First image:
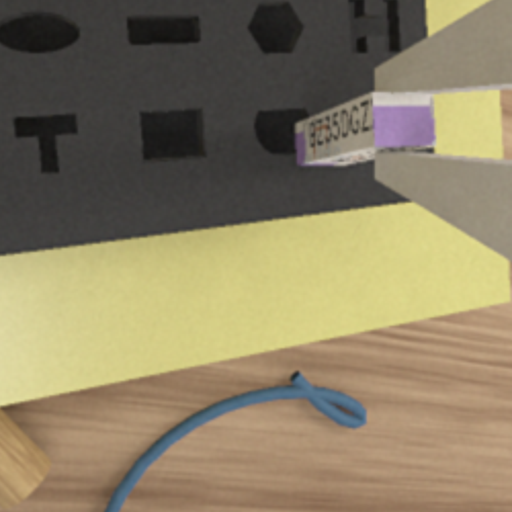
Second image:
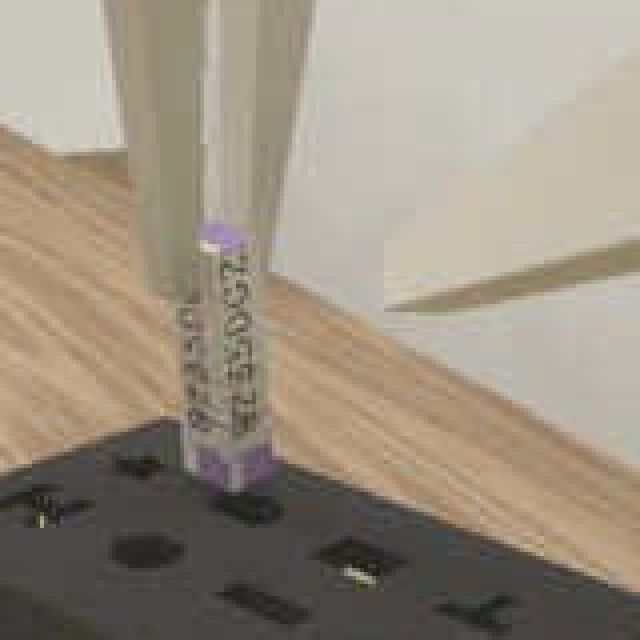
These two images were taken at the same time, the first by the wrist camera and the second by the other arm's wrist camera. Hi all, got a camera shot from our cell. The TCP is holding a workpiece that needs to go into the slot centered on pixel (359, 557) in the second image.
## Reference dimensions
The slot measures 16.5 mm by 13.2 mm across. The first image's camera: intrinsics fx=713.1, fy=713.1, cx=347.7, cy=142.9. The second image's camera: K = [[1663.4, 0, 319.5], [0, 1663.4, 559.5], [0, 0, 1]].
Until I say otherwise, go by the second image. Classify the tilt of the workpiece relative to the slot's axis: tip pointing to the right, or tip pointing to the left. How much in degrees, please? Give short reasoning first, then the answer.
Tip at [229, 470]
50 mm back along its center line: [211, 251]
If it were straight, that would be at [234, 243]
The difference has a component of 21.5 px to the left
At about 4.97 px/mm, that's 21.5 / 4.97 = 4.3 mm
Its rear end leans asin(4.3 / 50) = 5° that way, so its tip points to the right
Final answer: 5° right
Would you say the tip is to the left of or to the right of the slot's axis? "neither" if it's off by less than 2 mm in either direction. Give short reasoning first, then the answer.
Tip at [229, 470], slot at [359, 557]
Gap along the axis ≈ 4.2 mm
Pushed straight in, it lands at [228, 488]
Its miss has a component of 133.2 px to the left
Scale that way ≈ 4.79 px/mm
Offset = 133.2 / 4.79 = 27.8 mm
Final answer: left
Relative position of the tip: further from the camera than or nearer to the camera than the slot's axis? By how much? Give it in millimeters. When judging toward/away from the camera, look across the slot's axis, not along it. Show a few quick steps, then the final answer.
Tip at [229, 470], slot at [359, 557]
Gap along the axis ≈ 4.2 mm
Pushed straight in, it lands at [228, 488]
Its miss has a component of 63.0 px further from the camera
Scale that way ≈ 2.02 px/mm
Offset = 63.0 / 2.02 = 31.2 mm
Final answer: 31.2 mm further
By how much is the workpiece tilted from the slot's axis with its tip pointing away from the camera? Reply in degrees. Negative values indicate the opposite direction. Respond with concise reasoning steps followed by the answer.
If it were straight, the workpiece would be seen about 67° from end-on
It's seen about 61° from end-on
Its rear end leans 67 - 61 = 6° nearer to the camera, so its tip points further from the camera
Final answer: +6
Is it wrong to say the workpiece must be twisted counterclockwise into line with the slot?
No
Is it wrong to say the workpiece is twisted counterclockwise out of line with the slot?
Yes
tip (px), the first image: [321, 144]
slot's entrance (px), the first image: [172, 134]
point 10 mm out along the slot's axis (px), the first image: [179, 135]
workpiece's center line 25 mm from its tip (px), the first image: [354, 134]
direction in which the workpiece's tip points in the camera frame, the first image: [-0.38, 0.11, 0.92]
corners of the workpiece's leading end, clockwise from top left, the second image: [185, 469], [225, 449], [273, 471], [233, 492]
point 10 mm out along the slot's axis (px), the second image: [362, 511]
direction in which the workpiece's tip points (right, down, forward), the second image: [0.04, 0.85, 0.53]
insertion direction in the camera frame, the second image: [-0.05, 0.90, 0.44]
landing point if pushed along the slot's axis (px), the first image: [316, 144]
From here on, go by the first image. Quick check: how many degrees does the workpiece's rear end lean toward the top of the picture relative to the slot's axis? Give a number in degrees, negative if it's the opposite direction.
+8
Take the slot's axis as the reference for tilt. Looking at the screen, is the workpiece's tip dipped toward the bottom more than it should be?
Yes
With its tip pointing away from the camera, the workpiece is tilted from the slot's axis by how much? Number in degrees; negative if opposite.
+1
